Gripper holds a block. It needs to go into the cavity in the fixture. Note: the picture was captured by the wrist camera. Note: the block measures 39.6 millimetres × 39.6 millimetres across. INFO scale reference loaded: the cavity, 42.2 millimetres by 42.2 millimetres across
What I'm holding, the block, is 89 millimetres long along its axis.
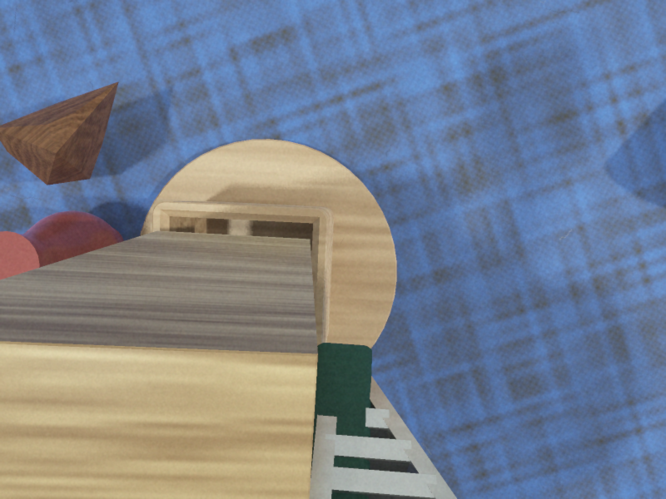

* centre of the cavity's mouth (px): (237, 292)
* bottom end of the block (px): (231, 308)
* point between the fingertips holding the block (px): (193, 361)
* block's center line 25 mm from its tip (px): (214, 337)
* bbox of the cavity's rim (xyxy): [165, 216, 312, 366]
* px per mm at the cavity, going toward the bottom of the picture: 3.4
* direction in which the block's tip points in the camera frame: [-0.05, -0.13, 0.99]
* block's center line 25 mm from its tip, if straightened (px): (203, 333)
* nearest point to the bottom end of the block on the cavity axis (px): (226, 300)
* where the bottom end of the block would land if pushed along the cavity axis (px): (242, 299)

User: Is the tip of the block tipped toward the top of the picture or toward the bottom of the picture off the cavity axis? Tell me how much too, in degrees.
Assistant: 2° up

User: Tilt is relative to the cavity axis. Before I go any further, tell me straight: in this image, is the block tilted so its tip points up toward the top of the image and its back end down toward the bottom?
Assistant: Yes

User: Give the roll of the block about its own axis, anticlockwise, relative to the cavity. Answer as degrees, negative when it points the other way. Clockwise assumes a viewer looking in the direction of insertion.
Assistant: -1

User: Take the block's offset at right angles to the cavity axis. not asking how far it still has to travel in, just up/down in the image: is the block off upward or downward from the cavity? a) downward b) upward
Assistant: a

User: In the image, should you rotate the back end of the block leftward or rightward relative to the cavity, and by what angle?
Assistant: Leftward, 6°
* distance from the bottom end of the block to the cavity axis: 2.5 mm
